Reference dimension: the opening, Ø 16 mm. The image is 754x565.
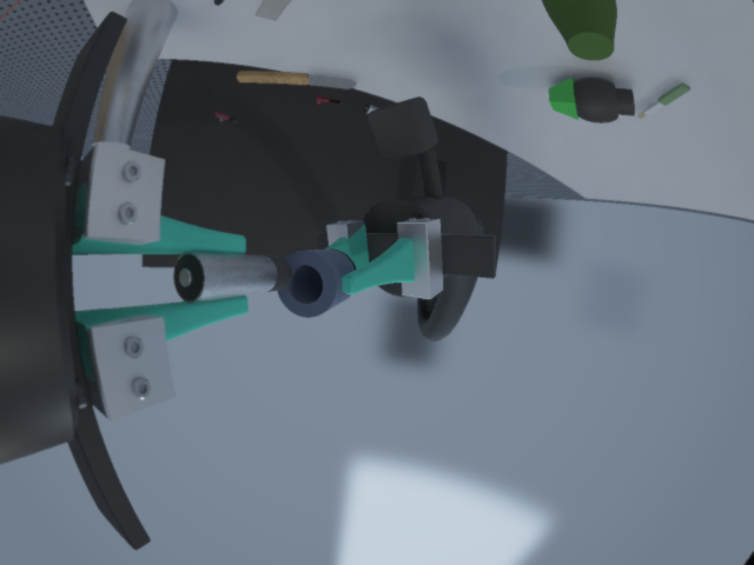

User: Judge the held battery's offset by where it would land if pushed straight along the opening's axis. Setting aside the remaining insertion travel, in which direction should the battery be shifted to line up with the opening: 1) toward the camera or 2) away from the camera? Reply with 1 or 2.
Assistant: 1
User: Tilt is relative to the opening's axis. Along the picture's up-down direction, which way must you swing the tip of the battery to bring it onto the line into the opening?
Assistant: Upward
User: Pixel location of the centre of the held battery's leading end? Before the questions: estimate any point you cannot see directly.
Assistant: (277, 273)
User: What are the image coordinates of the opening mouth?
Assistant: (304, 284)
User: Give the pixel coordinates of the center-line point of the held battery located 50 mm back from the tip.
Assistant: (187, 277)
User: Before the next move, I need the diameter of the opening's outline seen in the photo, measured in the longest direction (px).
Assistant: 39 px
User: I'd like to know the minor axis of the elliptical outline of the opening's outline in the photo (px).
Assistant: 35 px
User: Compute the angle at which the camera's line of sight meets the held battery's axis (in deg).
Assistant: 31.2°
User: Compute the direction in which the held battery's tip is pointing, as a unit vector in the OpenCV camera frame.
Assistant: [0.25, -0.03, 0.97]
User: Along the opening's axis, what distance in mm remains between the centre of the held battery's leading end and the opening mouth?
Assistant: 1 mm
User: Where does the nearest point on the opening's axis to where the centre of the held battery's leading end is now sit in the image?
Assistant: (304, 284)
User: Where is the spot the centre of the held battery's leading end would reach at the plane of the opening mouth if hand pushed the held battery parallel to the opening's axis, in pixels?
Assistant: (278, 273)
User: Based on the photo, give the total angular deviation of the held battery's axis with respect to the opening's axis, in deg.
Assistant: 4.5°
